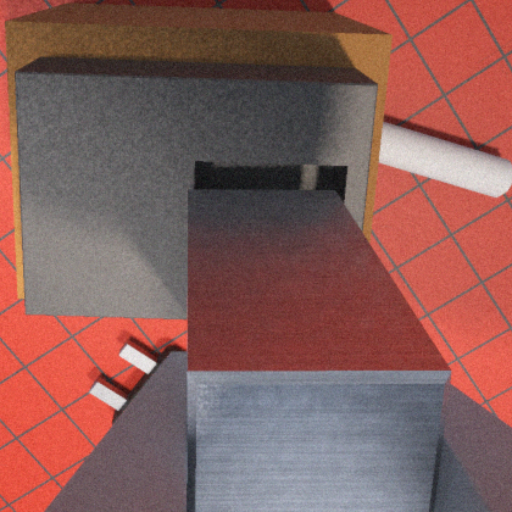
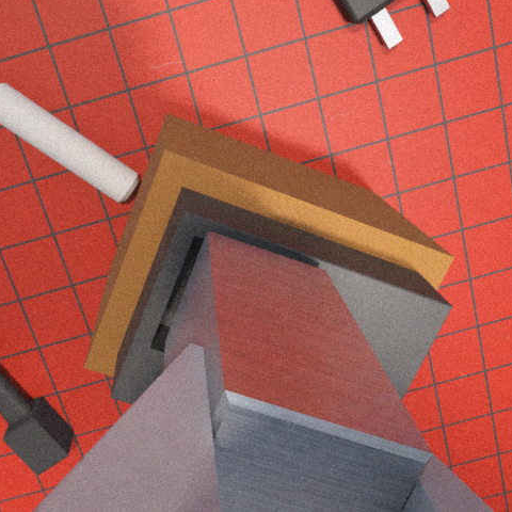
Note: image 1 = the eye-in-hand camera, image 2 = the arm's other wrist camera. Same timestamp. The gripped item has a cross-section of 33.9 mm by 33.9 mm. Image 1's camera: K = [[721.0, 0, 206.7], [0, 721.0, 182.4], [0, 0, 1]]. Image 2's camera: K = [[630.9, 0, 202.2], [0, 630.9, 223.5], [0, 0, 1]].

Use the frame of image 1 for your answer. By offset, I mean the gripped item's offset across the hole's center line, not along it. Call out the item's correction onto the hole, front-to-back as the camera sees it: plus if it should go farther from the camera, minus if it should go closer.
-4.1 mm

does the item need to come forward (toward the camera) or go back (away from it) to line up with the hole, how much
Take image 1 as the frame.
forward, 4.1 mm

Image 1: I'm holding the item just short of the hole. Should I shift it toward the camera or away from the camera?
I should shift it toward the camera.

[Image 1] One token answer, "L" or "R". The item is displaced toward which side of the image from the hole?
L
